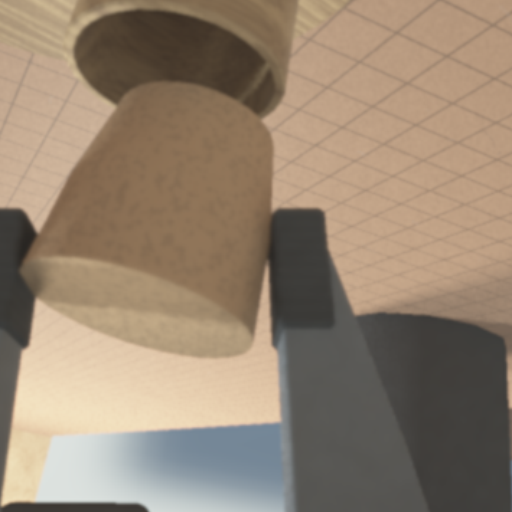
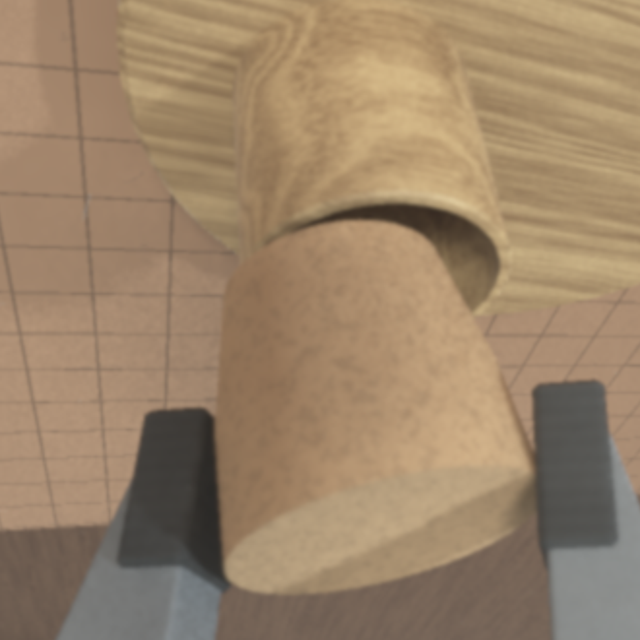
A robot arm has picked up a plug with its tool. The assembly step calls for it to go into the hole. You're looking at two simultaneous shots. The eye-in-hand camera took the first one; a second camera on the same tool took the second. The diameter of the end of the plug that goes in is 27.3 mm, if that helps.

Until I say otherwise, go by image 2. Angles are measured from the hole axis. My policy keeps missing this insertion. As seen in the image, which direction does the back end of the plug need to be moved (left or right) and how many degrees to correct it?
Left, 6 degrees
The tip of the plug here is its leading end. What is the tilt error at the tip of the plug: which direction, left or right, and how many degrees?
Left, 6°
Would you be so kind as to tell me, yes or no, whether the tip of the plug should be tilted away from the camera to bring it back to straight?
Yes
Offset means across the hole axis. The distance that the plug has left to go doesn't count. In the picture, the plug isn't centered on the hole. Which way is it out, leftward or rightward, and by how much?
Leftward, 5 mm
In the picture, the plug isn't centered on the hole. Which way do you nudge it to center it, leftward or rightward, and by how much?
Rightward, 5 mm
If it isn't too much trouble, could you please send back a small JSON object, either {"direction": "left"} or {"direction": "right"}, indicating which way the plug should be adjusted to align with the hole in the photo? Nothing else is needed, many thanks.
{"direction": "right"}
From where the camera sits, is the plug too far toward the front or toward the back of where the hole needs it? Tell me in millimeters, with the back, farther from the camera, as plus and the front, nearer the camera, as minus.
-6 mm
